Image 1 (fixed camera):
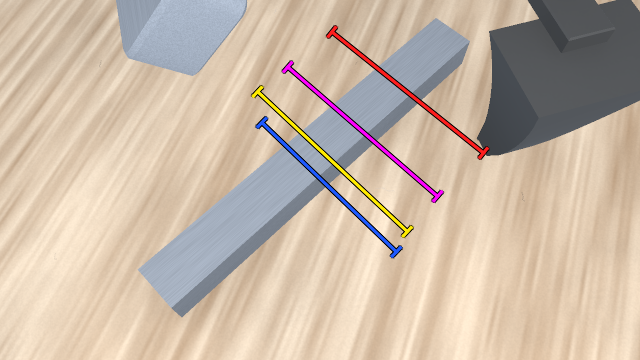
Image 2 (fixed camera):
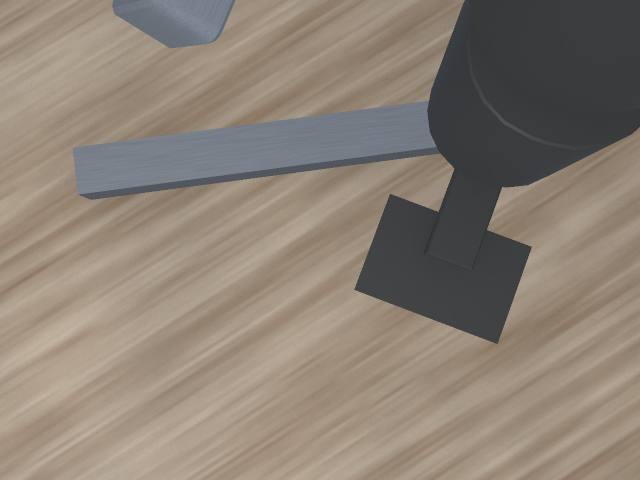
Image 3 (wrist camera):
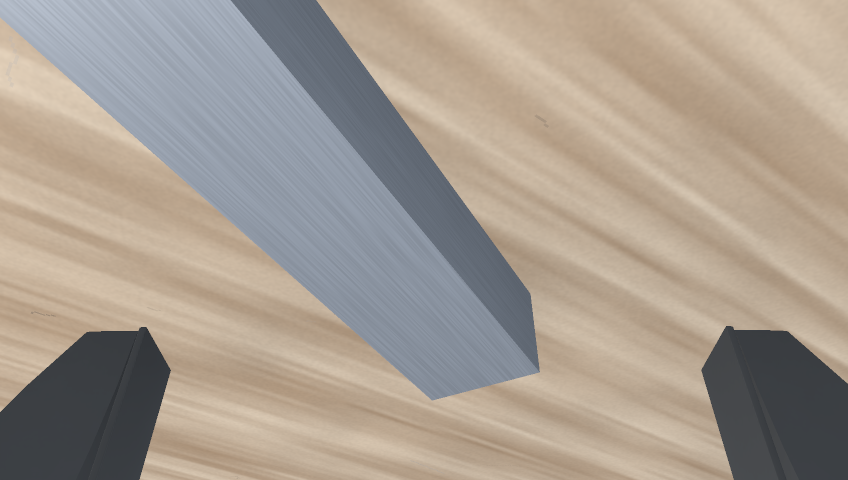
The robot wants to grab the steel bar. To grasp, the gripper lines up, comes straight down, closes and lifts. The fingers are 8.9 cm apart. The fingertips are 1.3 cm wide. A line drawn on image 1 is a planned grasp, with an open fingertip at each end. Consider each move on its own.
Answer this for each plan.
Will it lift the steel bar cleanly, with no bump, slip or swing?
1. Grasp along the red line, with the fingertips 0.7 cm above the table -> Yes
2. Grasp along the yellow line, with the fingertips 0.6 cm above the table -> Yes
